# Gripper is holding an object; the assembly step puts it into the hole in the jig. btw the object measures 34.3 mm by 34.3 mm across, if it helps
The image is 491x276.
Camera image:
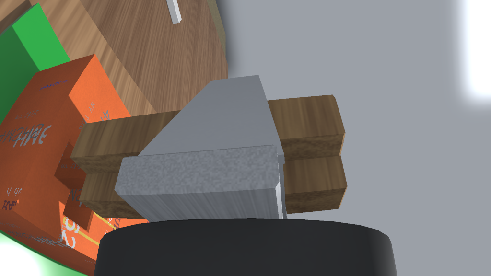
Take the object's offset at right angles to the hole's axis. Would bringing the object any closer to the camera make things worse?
Yes

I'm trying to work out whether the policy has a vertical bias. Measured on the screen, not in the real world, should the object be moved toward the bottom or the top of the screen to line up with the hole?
Bottom

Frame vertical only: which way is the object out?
Toward the top

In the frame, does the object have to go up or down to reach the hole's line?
It has to go down in the frame.
